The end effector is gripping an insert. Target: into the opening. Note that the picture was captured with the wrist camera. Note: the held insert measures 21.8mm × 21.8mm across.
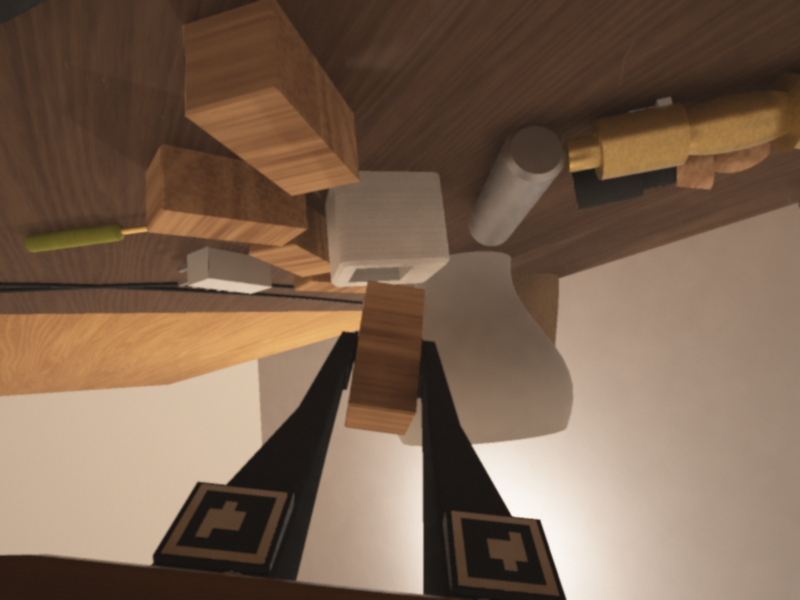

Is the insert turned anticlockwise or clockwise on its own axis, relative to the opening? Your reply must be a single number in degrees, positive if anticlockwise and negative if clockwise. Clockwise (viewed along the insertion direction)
5
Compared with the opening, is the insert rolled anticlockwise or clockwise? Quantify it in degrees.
anticlockwise, 5°
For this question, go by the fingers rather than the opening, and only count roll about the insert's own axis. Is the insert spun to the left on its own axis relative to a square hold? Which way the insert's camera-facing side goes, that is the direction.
no
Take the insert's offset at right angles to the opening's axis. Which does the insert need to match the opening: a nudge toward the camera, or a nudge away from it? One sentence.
It needs a nudge away from the camera.
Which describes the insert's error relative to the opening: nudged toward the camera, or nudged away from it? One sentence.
It's nudged toward the camera.
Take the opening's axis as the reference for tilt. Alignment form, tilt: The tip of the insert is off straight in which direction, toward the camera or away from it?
The tip is off straight by 24° away from the camera.
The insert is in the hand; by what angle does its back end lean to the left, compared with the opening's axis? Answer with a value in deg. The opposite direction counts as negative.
11
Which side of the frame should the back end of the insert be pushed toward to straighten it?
Right
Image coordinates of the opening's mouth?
(379, 274)
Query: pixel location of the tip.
(392, 299)
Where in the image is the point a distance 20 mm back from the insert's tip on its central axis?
(387, 344)
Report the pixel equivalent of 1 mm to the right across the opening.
2.5
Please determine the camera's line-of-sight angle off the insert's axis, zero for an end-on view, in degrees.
56°
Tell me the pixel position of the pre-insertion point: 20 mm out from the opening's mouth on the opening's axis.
(384, 323)
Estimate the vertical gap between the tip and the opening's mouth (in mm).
11.2 mm
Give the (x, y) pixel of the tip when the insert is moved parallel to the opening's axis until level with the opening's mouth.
(389, 271)
